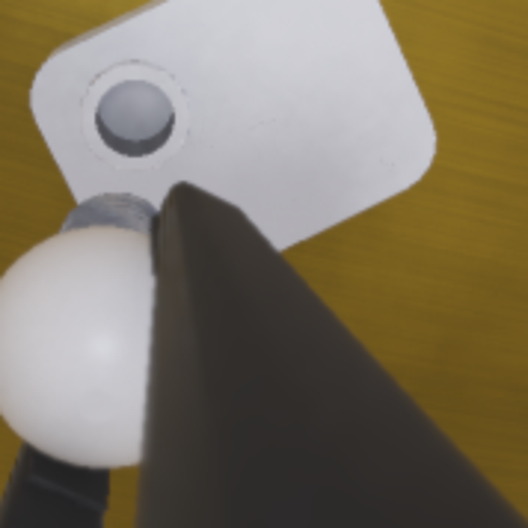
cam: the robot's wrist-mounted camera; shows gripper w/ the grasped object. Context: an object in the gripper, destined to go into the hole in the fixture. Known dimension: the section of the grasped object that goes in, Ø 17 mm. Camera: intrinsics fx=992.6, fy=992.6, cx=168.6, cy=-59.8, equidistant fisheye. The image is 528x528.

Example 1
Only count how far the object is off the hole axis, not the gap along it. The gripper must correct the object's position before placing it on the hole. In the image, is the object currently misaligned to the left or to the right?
To the left
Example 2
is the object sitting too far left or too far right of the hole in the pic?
too far left
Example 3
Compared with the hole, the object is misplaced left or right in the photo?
Left
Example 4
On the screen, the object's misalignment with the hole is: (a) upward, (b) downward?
(b) downward
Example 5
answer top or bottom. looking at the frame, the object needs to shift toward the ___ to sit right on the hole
top
